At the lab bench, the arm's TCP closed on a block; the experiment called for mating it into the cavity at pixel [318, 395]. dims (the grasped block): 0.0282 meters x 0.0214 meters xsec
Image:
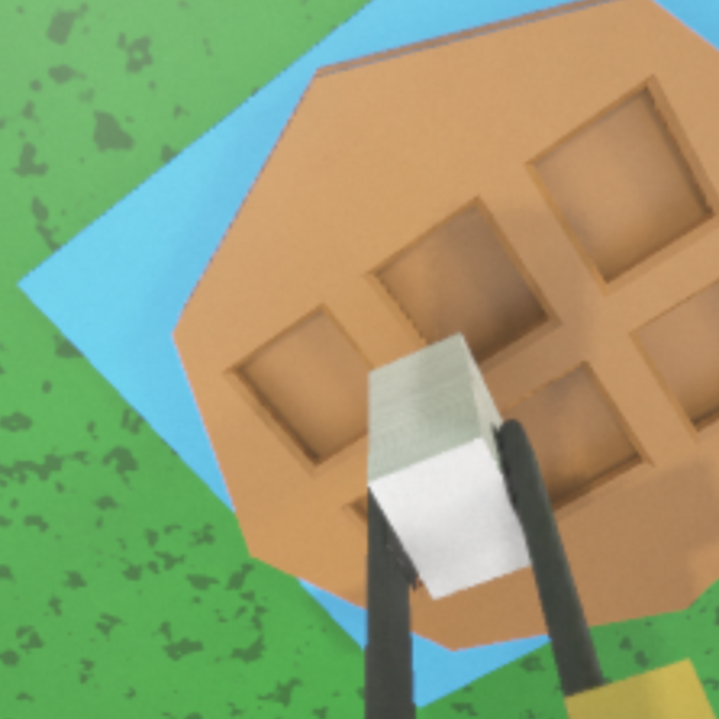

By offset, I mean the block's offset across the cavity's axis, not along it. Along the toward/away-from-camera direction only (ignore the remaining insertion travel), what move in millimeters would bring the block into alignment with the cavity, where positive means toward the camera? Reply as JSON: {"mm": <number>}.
{"mm": -7.7}
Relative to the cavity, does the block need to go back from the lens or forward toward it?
Back from the lens, 7.7 mm.
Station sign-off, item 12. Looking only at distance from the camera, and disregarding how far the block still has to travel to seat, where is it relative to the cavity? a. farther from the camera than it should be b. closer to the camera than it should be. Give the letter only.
b
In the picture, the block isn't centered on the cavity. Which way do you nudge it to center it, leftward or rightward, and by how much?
Leftward, 28.5 mm
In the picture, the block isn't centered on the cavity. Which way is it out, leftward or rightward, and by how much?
Rightward, 28.5 mm
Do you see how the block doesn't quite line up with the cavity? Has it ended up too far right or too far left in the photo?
It's ended up too far right.
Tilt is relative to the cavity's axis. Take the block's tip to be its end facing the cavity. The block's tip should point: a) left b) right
a
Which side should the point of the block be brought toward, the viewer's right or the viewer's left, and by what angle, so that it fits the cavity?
The viewer's left, 2°
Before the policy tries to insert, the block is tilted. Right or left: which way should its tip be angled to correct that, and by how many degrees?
Left, 2 degrees
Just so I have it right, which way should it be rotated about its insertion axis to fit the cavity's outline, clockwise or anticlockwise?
Anticlockwise
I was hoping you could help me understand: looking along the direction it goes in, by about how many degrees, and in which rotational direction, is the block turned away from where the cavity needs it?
9° clockwise
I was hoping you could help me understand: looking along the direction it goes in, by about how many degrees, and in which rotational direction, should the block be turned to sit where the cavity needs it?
9° counterclockwise
